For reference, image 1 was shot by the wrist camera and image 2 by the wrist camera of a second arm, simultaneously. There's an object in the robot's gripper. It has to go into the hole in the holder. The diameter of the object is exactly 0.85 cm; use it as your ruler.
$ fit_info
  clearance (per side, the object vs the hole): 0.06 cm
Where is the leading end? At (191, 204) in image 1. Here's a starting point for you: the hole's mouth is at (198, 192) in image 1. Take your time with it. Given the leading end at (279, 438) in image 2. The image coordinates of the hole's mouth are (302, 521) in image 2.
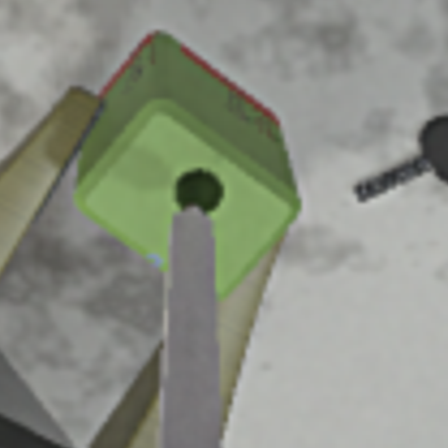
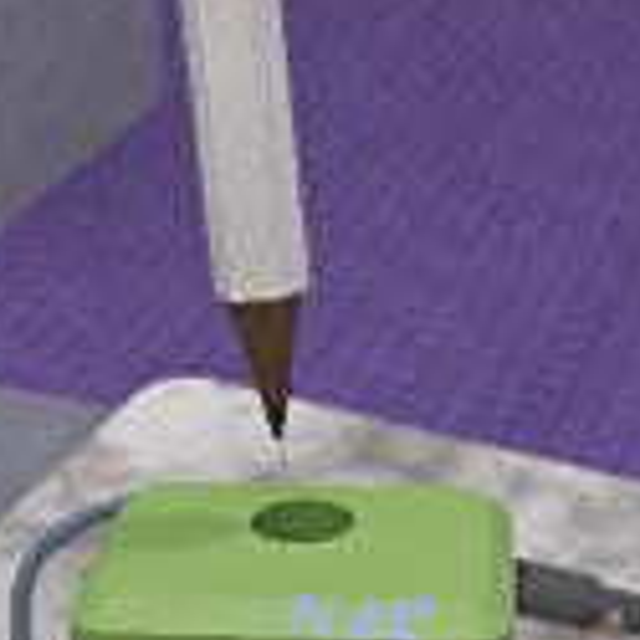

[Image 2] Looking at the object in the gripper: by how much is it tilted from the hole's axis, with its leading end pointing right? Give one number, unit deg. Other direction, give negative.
+4
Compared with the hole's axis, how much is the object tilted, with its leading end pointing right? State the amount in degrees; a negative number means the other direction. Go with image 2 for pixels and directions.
+4
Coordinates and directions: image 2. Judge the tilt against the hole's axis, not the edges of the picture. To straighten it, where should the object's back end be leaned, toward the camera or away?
It should be leaned toward the camera.
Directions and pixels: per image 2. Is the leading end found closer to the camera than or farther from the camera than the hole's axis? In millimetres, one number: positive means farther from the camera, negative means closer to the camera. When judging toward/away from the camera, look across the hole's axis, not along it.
-0.1
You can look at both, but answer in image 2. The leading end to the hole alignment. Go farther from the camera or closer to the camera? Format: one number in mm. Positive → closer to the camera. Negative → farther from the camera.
-0.1
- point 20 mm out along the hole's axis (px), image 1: (202, 235)
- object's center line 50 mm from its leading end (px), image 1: (190, 306)
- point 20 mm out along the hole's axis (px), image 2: (296, 312)
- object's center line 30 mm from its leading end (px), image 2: (241, 109)
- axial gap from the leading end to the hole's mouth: 8.1 mm
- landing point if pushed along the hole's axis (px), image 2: (281, 521)
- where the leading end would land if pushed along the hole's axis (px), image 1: (190, 188)
